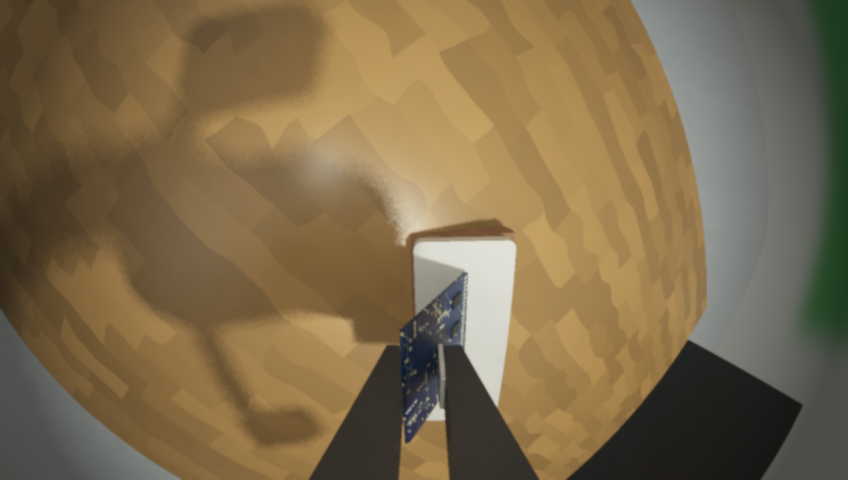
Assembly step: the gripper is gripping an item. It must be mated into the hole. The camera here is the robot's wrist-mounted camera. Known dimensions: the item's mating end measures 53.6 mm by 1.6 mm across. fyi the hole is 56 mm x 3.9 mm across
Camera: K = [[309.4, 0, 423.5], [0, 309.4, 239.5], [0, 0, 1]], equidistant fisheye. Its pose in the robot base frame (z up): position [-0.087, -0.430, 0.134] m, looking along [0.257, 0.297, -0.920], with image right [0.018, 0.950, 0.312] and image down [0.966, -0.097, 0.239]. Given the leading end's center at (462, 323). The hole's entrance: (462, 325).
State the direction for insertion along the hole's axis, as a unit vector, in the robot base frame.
[0.00, 0.31, -0.95]
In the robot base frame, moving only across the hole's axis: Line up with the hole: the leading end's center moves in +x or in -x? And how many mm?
+x, 2 mm
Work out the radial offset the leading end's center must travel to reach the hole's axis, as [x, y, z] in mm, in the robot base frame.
[1.9, -0.1, 0.0]
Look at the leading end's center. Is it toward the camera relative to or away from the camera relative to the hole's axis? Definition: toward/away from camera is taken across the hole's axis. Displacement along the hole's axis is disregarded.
toward
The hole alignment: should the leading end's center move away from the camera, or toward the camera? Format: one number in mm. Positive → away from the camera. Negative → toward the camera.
+2
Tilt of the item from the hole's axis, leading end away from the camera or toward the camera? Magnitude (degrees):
away, 8°
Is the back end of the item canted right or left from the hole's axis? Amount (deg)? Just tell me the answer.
left, 25°
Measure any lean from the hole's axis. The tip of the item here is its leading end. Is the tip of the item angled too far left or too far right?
Too far right
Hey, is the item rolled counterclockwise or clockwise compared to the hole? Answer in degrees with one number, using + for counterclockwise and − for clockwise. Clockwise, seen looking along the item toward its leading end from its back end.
-1
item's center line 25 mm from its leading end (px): (442, 349)
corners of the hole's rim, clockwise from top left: (459, 272), (468, 272), (463, 369), (456, 369)
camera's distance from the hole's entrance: 15.4 cm
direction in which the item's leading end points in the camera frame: [0.44, -0.21, 0.87]
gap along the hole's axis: 2 mm
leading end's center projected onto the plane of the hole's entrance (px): (462, 321)
